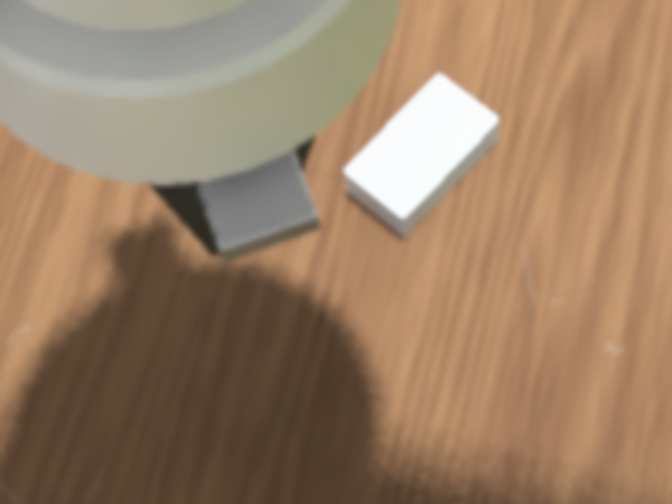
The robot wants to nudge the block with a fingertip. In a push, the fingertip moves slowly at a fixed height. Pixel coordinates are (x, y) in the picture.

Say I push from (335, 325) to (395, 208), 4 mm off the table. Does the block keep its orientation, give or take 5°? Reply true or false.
true
